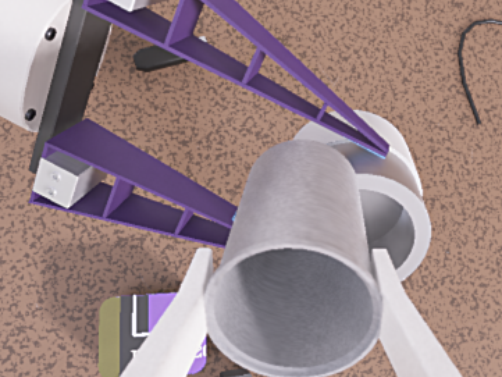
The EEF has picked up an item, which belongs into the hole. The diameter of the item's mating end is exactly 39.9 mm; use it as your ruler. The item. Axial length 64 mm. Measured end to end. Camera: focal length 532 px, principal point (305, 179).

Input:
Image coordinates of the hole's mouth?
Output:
(356, 239)
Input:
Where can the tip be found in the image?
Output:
(302, 189)
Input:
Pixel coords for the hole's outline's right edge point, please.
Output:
(415, 235)
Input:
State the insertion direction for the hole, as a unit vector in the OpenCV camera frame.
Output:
[0.00, -0.49, 0.87]
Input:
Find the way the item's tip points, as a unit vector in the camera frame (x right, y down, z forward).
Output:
[0.03, -0.49, 0.87]
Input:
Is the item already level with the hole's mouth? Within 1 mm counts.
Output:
yes
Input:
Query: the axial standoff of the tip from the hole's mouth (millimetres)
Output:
0.8 mm
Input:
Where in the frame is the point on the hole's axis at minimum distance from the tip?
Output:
(356, 240)
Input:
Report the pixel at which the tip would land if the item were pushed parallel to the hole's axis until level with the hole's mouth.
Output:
(302, 188)
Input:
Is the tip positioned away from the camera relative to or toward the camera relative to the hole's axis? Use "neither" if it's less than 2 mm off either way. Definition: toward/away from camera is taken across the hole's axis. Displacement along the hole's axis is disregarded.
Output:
toward
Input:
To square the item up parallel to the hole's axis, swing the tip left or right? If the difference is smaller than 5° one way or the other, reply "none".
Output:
none
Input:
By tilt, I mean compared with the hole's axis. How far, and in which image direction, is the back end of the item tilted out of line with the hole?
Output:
1.7° to the left
